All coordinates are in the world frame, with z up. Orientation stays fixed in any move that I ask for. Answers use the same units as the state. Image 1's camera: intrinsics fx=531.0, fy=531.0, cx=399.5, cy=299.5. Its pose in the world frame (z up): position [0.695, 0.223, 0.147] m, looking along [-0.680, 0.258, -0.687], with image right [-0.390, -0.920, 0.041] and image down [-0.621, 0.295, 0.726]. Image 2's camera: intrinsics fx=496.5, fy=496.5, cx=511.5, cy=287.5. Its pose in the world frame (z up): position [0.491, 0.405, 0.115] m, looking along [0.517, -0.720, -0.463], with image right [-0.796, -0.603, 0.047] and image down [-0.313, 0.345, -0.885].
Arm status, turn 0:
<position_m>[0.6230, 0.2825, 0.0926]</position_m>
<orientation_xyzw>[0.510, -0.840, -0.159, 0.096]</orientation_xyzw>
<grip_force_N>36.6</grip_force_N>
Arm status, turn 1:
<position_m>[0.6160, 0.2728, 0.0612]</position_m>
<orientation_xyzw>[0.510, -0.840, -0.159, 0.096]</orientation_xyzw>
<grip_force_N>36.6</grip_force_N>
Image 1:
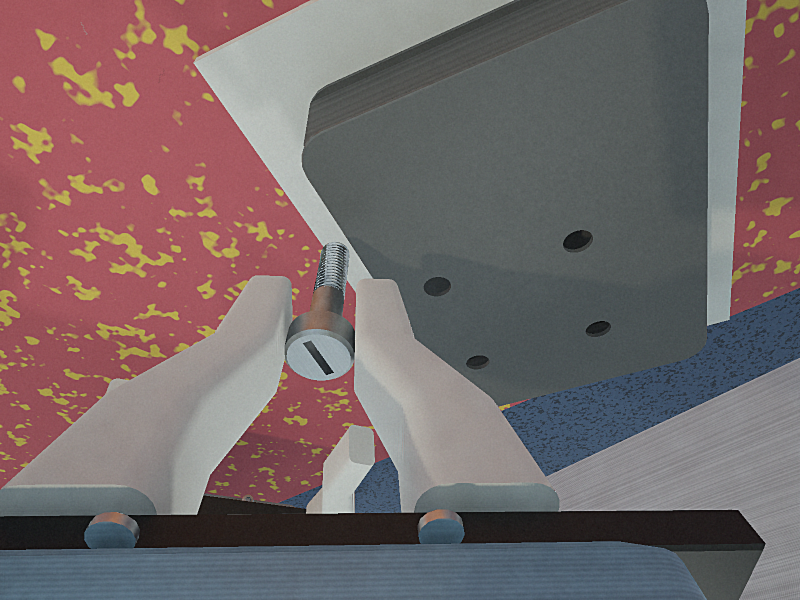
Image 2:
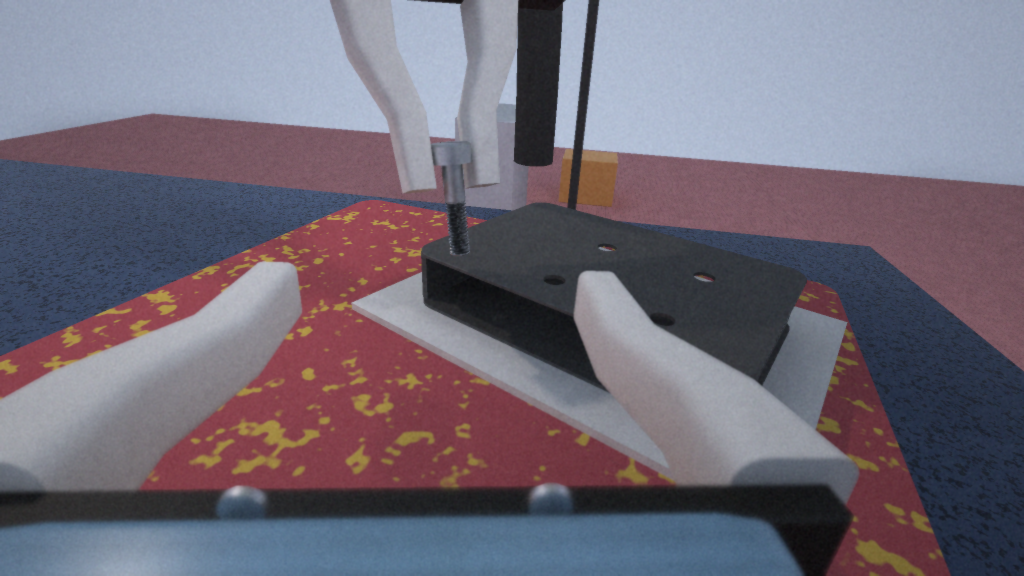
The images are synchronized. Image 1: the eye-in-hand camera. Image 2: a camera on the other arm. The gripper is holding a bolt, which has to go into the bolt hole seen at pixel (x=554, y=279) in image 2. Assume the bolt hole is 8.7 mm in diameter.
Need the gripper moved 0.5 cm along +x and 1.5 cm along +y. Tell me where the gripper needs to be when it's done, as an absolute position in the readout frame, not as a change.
[0.6210, 0.2878, 0.0612]
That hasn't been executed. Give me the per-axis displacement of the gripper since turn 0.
[-0.0070, -0.0097, -0.0314]
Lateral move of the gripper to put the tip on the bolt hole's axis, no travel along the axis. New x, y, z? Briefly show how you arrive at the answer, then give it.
Now at [0.6160, 0.2728, 0.0612]
Move by [-0.0320, -0.0189, 0.0000]
x: 0.6160 - 0.0320 = 0.5840
y: 0.2728 - 0.0189 = 0.2539
z: 0.0612 + 0.0000 = 0.0612
Final answer: [0.5840, 0.2539, 0.0612]
